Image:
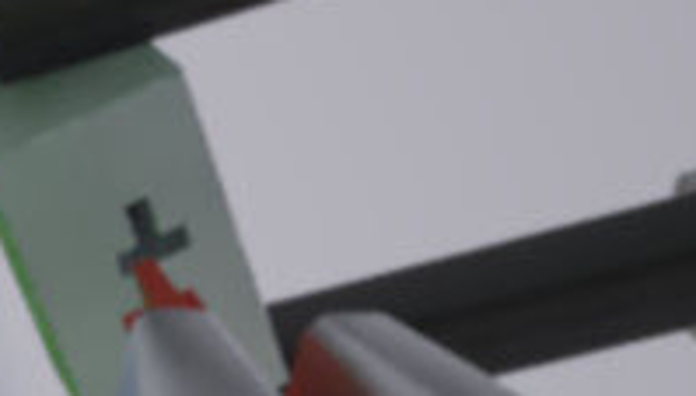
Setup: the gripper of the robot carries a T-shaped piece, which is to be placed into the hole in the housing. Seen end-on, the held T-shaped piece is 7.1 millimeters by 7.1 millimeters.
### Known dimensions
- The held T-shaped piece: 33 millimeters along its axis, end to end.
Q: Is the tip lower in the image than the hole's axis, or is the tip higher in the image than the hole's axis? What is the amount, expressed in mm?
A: lower, 3.3 mm
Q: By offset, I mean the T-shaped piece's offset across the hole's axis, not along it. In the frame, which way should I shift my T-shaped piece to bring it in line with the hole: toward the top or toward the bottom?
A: top
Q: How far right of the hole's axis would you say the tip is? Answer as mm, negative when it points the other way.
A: -1.2
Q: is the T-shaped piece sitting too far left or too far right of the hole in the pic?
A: too far left
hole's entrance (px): (146, 232)
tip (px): (151, 290)
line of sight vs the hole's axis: 29°
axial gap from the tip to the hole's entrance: 6.9 mm
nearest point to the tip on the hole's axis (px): (169, 258)
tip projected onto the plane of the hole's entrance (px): (129, 263)
